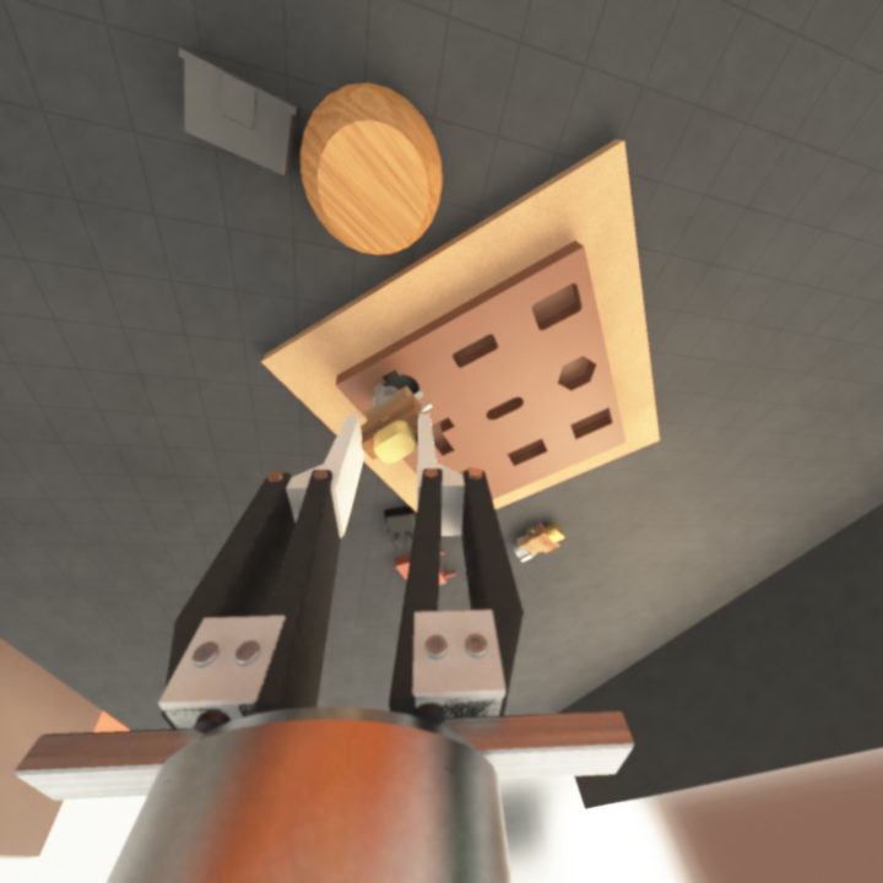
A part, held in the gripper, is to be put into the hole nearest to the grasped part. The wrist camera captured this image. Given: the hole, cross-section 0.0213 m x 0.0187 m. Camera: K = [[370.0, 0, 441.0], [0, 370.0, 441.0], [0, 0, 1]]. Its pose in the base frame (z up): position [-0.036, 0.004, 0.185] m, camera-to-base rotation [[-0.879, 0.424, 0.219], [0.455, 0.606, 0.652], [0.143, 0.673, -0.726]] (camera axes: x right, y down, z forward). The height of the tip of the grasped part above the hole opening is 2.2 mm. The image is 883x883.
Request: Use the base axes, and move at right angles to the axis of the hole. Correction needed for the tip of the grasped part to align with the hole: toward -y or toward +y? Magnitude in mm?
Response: 0.5 mm +y

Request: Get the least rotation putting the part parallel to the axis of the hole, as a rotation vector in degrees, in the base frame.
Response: [-5, 5, 0]

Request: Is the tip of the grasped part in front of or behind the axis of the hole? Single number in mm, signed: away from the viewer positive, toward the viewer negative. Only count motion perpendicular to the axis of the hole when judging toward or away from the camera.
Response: 3.3

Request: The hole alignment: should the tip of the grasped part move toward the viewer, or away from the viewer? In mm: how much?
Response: 3.3 mm toward

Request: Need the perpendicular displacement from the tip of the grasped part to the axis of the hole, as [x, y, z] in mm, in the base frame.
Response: [-8.0, 0.5, 0.0]

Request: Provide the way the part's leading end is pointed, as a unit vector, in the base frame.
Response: [0.09, 0.08, -0.99]

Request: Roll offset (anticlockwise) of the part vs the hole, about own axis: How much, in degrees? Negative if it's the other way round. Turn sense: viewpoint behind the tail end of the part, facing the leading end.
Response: 1

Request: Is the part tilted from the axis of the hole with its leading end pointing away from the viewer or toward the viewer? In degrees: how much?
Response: 7° away

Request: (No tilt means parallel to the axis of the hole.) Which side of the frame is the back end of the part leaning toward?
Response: Right

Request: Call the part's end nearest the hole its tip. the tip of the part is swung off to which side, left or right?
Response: left
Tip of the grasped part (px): [388, 398]
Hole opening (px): [401, 390]
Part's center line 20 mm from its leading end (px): [391, 418]
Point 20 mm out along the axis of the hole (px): [403, 413]
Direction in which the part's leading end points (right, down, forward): [-0.18, -0.58, 0.79]
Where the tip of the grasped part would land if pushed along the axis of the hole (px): [388, 396]
